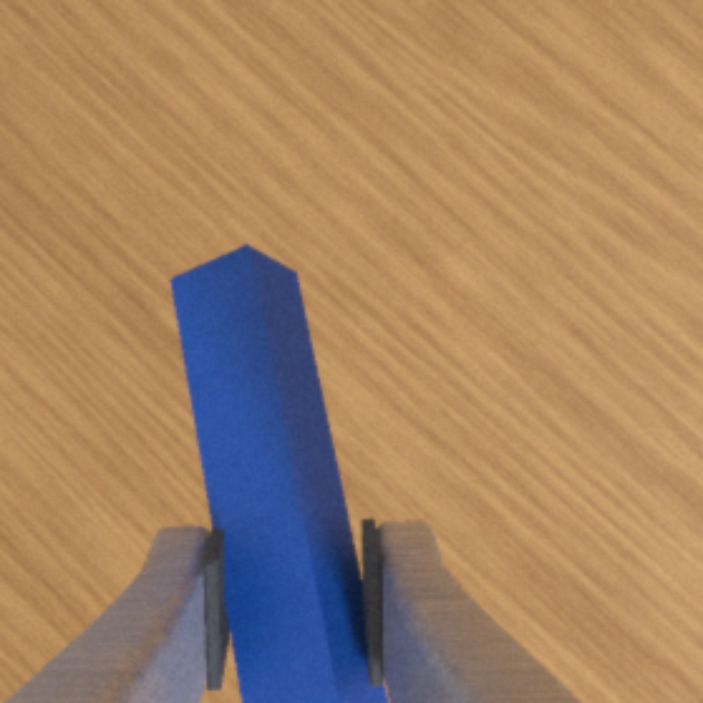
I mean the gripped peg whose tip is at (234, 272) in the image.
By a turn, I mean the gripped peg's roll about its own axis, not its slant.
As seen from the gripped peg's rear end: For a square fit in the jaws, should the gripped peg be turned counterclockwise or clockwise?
Clockwise
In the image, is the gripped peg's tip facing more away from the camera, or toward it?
Away
